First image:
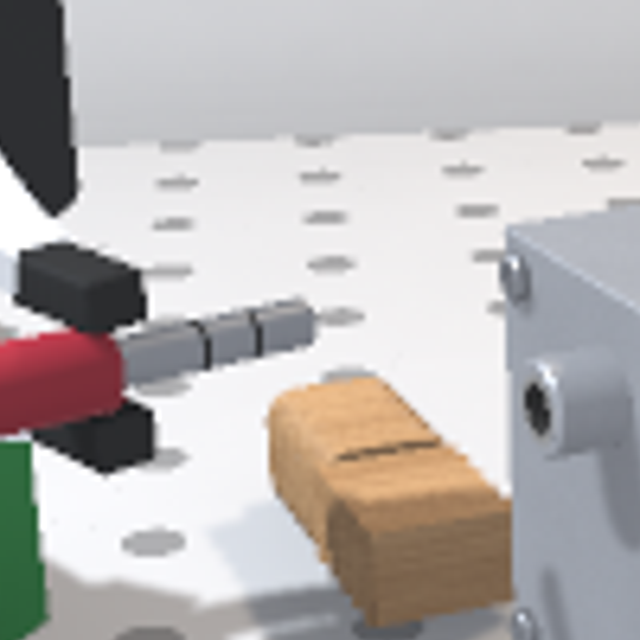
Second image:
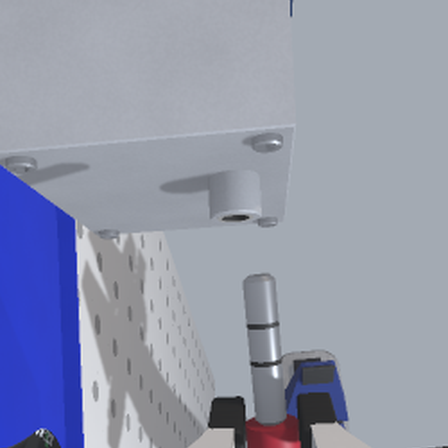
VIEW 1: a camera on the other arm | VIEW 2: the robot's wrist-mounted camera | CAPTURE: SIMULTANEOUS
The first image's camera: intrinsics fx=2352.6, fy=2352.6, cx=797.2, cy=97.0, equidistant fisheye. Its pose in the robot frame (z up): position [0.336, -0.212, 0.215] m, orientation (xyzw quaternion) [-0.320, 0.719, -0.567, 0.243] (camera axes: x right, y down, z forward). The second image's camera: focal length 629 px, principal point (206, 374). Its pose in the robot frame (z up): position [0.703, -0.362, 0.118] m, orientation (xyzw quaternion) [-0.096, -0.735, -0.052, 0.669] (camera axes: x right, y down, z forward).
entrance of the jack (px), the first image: (537, 409)
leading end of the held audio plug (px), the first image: (308, 321)
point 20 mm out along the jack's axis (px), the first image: (382, 439)
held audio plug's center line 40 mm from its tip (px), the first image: (30, 383)
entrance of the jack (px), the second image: (235, 218)
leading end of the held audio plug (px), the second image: (258, 275)
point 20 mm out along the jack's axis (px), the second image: (240, 301)
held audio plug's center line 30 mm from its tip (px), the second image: (271, 422)
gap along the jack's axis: 18.0 mm
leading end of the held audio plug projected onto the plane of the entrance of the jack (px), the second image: (253, 181)
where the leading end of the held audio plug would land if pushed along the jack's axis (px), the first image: (438, 300)

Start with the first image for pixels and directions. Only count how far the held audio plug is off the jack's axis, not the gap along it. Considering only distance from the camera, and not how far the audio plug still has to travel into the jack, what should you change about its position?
Move it closer to the camera

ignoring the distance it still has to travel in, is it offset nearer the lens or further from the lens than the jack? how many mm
further from the lens, 25.8 mm

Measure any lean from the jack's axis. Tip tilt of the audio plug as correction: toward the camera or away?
As correction, the tip should be tilted 14.0° toward the camera.

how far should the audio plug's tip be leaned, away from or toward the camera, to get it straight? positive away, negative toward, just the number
-14.0°

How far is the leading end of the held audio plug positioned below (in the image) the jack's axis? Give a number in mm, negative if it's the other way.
-15.6

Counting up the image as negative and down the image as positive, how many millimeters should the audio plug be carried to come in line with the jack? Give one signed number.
+15.6 mm

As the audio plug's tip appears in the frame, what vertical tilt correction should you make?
Tip tilted down

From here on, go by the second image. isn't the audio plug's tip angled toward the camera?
yes

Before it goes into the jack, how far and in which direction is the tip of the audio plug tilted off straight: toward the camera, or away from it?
14.3° toward the camera
